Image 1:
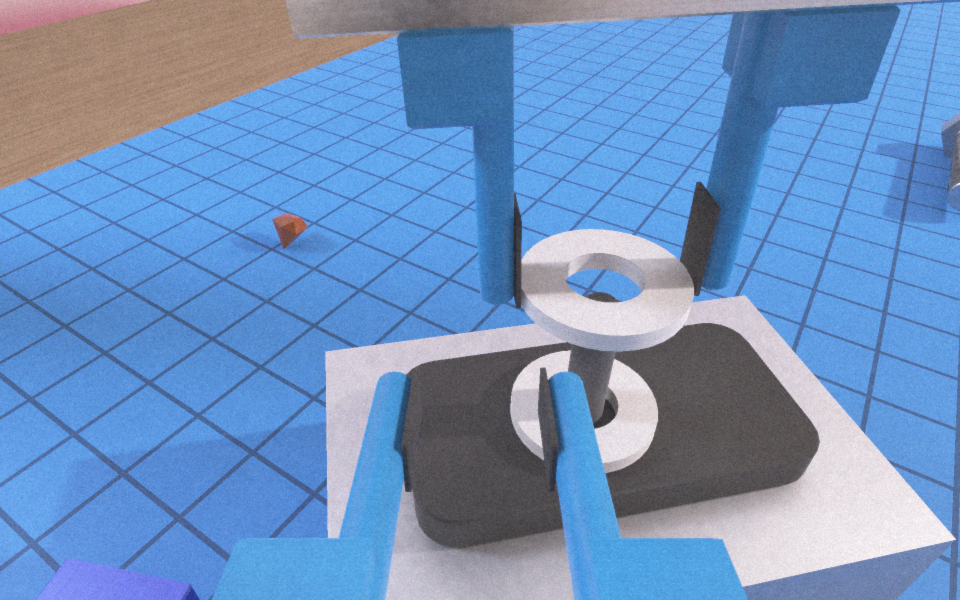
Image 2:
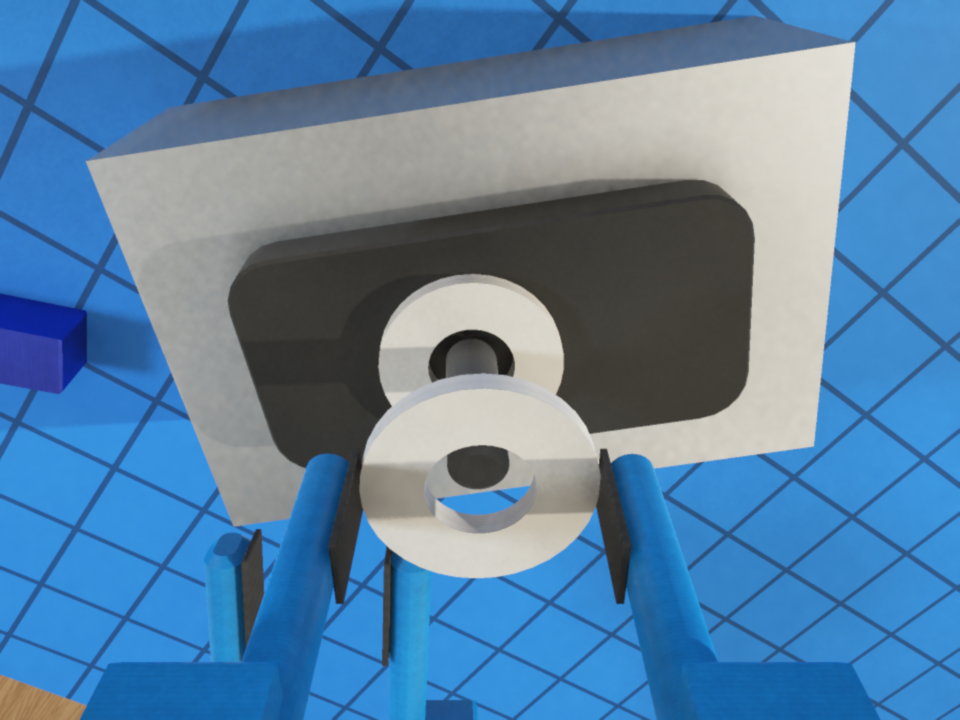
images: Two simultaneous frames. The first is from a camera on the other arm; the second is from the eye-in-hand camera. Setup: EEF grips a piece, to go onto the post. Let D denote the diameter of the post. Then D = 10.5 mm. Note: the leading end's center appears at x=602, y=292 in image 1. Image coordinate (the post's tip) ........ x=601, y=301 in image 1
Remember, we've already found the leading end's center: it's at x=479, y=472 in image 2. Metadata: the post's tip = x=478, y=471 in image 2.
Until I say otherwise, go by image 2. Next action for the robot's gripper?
It's lined up and straight, so guide it straight on.
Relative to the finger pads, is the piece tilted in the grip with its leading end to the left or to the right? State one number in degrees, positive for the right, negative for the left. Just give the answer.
-2
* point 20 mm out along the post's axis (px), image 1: x=615, y=226
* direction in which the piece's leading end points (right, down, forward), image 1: [0.00, 0.77, 0.64]
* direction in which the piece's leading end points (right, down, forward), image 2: [-0.04, -0.50, 0.87]
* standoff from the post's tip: 1.7 mm
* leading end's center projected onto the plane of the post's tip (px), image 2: x=479, y=466
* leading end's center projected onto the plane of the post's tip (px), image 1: x=600, y=298
